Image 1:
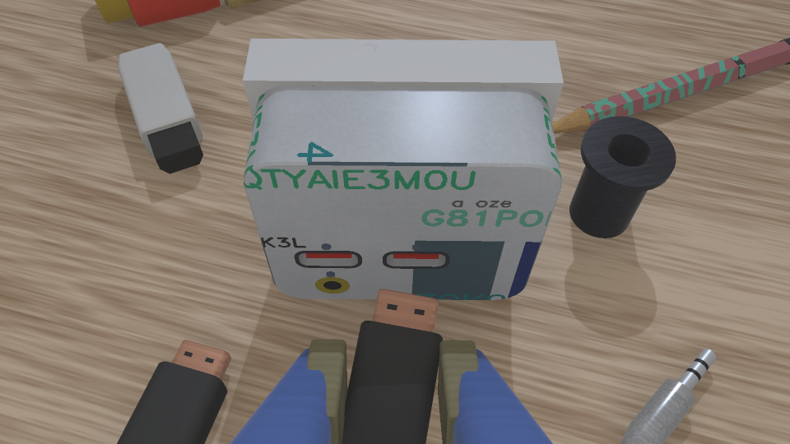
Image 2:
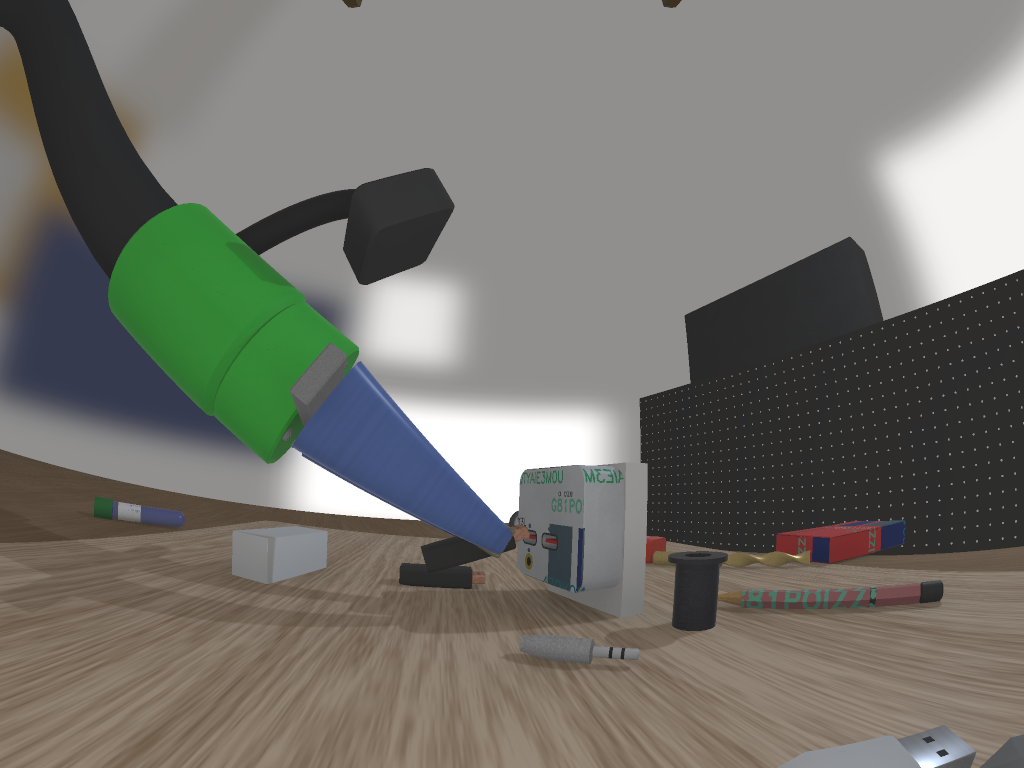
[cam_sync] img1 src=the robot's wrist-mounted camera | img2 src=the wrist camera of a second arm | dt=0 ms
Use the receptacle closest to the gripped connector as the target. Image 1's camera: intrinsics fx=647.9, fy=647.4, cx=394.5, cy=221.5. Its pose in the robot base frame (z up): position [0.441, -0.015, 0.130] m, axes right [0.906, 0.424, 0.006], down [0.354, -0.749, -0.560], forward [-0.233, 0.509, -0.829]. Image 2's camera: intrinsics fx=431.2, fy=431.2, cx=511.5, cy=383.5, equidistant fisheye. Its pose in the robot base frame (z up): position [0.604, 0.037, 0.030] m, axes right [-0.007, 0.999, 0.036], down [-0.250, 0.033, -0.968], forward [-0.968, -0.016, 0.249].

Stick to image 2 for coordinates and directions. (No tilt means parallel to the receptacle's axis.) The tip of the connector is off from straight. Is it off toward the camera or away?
toward
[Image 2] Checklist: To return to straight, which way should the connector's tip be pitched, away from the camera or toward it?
The tip should be pitched 13° away from the camera.
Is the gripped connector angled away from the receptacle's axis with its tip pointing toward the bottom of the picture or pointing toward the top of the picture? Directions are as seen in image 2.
Up
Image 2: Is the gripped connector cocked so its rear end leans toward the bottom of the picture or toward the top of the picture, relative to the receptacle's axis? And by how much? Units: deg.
17 degrees down
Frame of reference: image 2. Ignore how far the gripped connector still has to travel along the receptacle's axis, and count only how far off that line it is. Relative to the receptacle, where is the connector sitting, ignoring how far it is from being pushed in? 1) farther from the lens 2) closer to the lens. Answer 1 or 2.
1
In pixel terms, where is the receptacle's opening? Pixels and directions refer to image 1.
[416, 260]
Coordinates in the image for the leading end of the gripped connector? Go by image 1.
[408, 295]
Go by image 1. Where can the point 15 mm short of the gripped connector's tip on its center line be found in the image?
[395, 370]
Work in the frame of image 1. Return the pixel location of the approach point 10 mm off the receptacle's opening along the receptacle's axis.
[416, 301]
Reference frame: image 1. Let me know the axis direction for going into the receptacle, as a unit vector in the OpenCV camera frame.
[0.01, -0.83, 0.56]
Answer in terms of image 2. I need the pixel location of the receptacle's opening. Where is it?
[549, 541]
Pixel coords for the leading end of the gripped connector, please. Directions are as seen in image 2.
[524, 530]
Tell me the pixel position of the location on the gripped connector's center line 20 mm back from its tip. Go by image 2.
[480, 544]
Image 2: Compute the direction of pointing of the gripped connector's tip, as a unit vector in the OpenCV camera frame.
[0.94, -0.21, 0.29]
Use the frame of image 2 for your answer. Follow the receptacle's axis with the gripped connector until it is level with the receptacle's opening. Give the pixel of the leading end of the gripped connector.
[547, 530]
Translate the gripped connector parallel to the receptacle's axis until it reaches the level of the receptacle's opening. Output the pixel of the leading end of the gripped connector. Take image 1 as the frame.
[408, 248]
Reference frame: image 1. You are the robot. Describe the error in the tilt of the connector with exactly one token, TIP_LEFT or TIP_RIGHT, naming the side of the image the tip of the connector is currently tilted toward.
TIP_RIGHT
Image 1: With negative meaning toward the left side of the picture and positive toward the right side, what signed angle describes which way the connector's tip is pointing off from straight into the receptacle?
+11°
